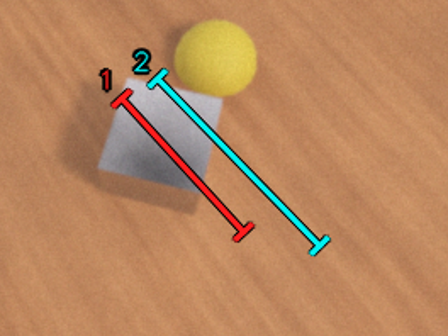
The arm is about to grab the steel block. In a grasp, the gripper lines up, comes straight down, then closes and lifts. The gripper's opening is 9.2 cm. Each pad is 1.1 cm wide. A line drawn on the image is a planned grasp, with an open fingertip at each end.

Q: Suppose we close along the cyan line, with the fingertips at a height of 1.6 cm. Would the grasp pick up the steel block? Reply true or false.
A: false
